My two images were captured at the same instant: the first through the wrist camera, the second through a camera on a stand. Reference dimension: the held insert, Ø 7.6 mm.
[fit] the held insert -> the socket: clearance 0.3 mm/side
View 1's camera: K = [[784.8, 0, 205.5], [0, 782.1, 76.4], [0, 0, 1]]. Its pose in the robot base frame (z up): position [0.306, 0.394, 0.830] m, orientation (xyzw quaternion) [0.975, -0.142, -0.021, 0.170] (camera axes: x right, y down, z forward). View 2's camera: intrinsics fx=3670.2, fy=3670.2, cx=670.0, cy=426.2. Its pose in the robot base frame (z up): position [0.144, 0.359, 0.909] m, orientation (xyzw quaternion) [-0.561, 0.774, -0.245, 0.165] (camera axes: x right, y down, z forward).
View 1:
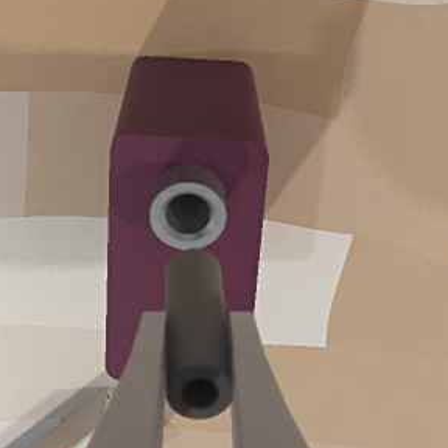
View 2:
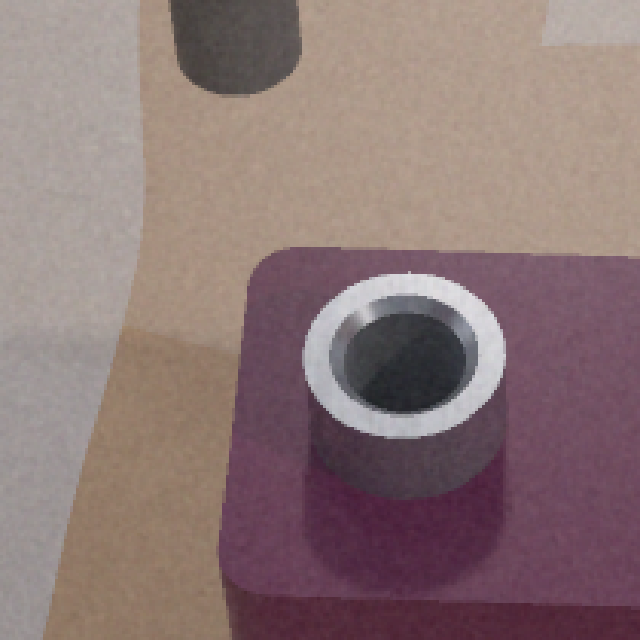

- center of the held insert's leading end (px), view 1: (193, 272)
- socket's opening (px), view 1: (187, 216)
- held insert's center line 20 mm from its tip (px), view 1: (198, 371)
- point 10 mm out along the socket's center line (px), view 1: (187, 247)
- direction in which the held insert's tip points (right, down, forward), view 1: [-0.05, -0.33, 0.94]
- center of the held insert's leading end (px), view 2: (238, 49)
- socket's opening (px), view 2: (404, 354)
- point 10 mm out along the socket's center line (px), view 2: (398, 265)
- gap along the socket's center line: 30.4 mm
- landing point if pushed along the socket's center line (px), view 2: (274, 341)
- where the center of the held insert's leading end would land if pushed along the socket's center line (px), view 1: (194, 172)
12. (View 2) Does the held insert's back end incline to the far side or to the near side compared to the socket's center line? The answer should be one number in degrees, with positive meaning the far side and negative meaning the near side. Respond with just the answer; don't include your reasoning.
2
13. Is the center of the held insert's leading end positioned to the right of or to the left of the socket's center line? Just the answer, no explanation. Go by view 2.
left
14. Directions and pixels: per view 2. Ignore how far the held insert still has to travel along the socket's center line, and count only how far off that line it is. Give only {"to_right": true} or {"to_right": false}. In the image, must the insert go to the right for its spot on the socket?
{"to_right": true}
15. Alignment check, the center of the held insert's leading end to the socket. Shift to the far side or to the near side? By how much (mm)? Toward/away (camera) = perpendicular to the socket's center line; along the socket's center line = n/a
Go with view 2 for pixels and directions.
near side, 2.1 mm
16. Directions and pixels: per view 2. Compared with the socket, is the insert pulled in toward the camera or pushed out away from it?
Pushed out
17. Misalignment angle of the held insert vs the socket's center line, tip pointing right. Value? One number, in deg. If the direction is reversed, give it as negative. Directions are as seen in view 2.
0
